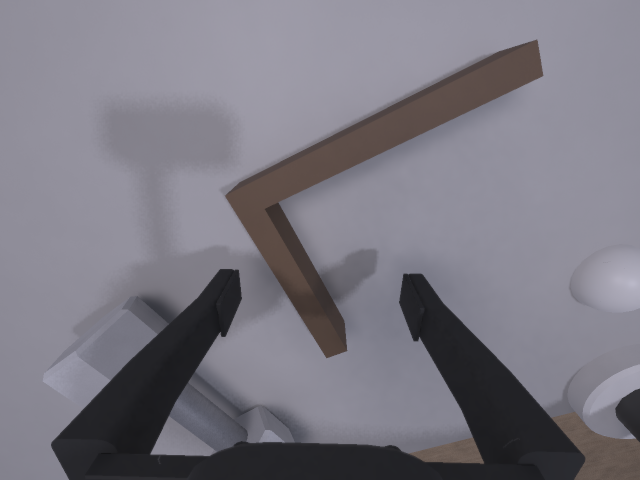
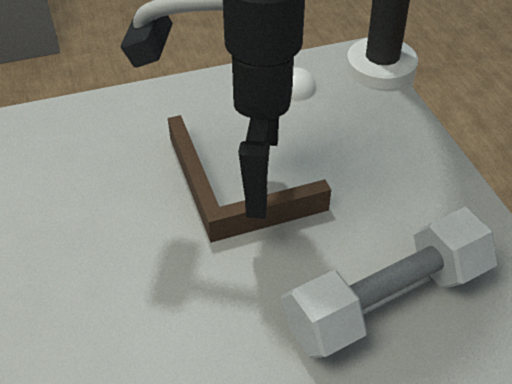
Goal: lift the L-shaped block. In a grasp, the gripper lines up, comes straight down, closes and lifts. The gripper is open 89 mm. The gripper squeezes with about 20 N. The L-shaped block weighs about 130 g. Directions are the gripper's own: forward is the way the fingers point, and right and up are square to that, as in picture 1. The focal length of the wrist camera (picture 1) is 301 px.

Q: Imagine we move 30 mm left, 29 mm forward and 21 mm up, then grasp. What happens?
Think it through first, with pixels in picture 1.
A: Open fingertips: (201, 229) and (345, 232)
Their height above the table: 19 mm
Way in: clear.
The fingers overlap it by 13 mm from their tips.
Width at the pads: 26 mm
Once gripped, the pads press on it head-on.
Weight: about 130 g
Center of mass: (336, 202), 44 mm horizontally from the middle of where it's gripped
The pads can hold that.
Answer: It's held firmly, and lifts cleanly.

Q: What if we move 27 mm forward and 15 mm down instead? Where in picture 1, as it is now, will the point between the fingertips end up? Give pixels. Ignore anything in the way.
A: (320, 282)

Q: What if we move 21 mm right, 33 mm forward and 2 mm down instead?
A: (353, 262)
